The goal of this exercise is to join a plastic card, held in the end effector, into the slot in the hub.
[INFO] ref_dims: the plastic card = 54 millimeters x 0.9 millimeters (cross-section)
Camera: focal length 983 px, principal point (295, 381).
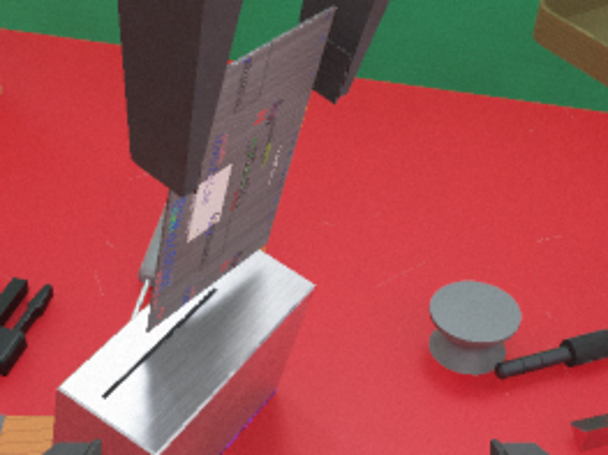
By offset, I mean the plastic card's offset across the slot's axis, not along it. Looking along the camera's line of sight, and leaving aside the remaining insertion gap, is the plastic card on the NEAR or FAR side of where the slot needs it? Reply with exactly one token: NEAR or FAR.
FAR
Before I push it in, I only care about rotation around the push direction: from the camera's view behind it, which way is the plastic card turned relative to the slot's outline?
Clockwise
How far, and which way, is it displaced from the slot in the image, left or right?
9.8 mm right
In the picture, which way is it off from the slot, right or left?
right
